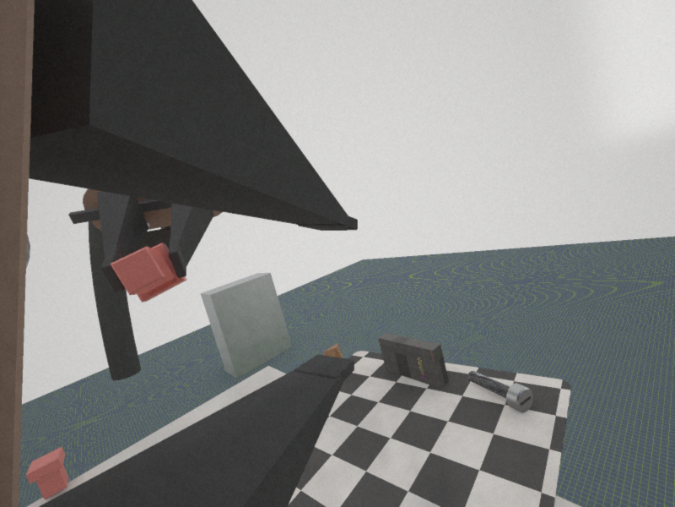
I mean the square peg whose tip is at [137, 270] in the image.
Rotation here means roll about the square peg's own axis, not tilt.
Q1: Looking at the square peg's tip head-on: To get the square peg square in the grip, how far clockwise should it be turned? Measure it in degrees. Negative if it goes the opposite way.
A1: 16
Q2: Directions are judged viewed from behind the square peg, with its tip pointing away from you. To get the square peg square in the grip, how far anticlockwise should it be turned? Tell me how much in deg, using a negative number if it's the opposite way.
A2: 16
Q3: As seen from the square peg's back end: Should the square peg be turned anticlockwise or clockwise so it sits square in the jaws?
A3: anticlockwise
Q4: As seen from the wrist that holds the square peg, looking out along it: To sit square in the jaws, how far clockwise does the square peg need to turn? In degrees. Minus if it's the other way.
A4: -16
